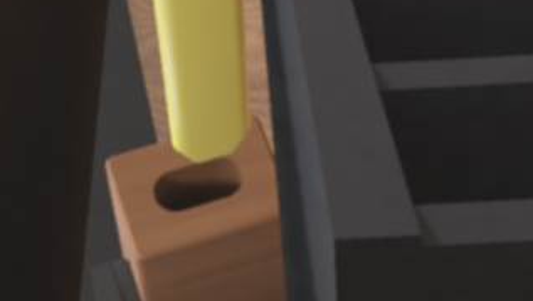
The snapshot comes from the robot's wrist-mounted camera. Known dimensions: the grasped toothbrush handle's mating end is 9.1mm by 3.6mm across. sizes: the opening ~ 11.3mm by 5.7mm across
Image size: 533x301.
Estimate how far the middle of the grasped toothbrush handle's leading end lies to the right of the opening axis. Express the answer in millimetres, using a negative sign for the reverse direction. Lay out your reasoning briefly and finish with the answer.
Leading end at [213, 150], opening at [198, 184]
Gap along the axis ≈ 11.7 mm
Pushed straight in, it lands at [217, 196]
Its miss has a component of 17.8 px right
Scale that way ≈ 8.2 px/mm
Offset = 17.8 / 8.2 = 2.2 mm
Final answer: 2.2
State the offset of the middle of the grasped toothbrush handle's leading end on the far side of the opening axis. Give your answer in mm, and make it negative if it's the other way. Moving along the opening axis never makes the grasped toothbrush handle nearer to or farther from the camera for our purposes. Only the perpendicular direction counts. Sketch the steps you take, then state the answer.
Leading end at [213, 150], opening at [198, 184]
Gap along the axis ≈ 11.7 mm
Pushed straight in, it lands at [217, 196]
Its miss has a component of 14.4 px to the near side
Scale that way ≈ 7.35 px/mm
Offset = 14.4 / 7.35 = 2.0 mm
Final answer: -2.0
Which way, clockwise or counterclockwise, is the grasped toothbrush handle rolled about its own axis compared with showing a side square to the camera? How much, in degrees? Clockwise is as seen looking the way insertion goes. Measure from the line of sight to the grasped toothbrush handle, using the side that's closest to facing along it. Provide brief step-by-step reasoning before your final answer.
Across its leading end, its midline runs from [190, 156] to [235, 143]
Square to the camera, that would run from [189, 152] to [236, 147]
So it's rolled about 13° counterclockwise
Final answer: counterclockwise, 13 degrees
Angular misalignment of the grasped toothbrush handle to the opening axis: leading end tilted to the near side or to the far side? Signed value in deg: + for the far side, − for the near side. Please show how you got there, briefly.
Leading end at [213, 150]
20 mm back along its center line: [204, 59]
If it were straight, that would be at [204, 59]
The difference has a component of 0.0 px to the near side
At about 7.96 px/mm, that's 0.0 / 7.96 = 0.0 mm
Its rear end leans asin(0.0 / 20) = 0° that way
Final answer: 0
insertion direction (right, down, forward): [0.08, 0.59, 0.80]
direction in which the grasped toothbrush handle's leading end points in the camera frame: [0.08, 0.59, 0.80]
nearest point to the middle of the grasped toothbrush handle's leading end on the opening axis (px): [193, 137]
